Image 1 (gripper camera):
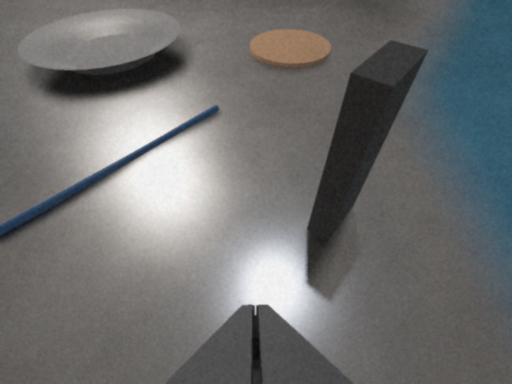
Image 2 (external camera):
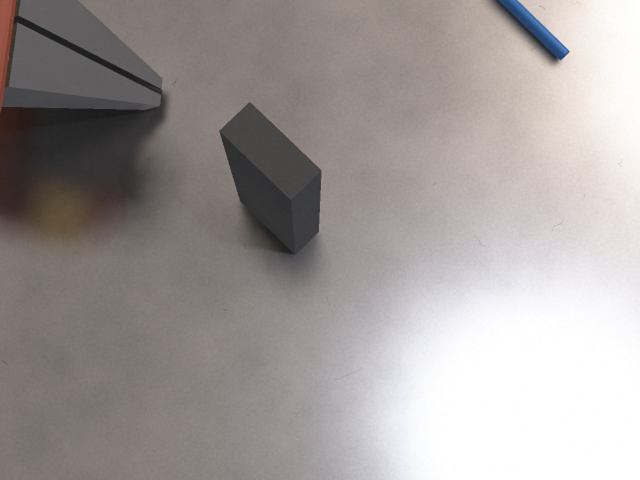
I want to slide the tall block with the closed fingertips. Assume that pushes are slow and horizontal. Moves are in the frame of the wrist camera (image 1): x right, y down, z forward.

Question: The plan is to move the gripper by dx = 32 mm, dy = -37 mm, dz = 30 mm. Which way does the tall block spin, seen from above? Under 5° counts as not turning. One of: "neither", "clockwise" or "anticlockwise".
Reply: clockwise

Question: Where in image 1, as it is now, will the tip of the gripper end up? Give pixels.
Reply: (313, 222)

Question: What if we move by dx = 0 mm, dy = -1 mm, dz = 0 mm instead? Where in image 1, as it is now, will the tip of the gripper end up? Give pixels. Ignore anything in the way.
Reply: (255, 311)
